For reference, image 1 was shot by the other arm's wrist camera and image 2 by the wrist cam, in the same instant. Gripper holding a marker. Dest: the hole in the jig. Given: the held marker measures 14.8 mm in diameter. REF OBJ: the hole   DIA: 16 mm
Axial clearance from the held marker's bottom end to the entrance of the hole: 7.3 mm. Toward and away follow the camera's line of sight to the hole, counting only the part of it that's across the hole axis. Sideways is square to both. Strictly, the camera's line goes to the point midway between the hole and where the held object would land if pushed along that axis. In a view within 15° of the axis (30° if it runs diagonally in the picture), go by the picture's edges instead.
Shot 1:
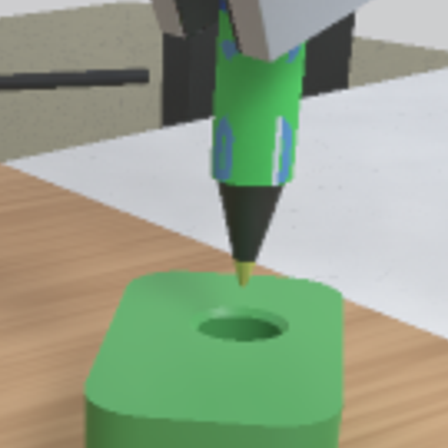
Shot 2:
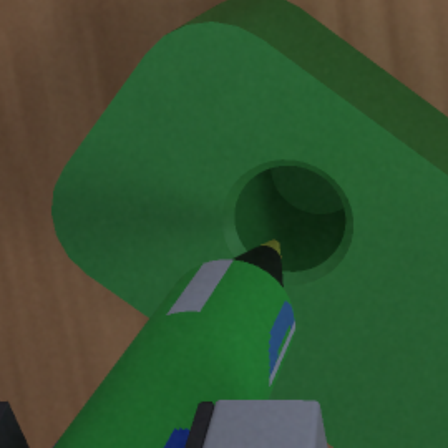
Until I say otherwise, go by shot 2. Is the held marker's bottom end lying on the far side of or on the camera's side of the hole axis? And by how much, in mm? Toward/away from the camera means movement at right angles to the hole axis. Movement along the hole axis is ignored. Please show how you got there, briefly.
Shot 2: leading end at (274, 245), hole at (287, 223)
Shot 1: leading end at (242, 285), hole at (239, 323)
Let g be the gap along the axis, d the offset away from shot 2's camera, and s the offset to the right in shot 2
s ≈ -0.2 mm
In shot 2 it looks 3.2 mm out along the axis: 0.46 g + 0.89 d = 3.2
In shot 1 it looks 6.9 mm out along the axis: 0.94 g - 0.03 d - 0.33 s = 6.9
Solving: g = 7.3 mm, d = -0.2 mm
So: Camera's side, 0.2 mm
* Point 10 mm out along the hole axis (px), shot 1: (243, 271)
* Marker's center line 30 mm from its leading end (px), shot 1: (256, 113)
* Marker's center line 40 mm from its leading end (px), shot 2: (161, 440)
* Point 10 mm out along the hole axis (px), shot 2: (269, 255)
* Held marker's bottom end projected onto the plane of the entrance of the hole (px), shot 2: (287, 222)
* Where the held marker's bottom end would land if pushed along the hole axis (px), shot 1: (240, 323)
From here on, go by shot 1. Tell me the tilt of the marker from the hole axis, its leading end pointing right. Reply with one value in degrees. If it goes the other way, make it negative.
0
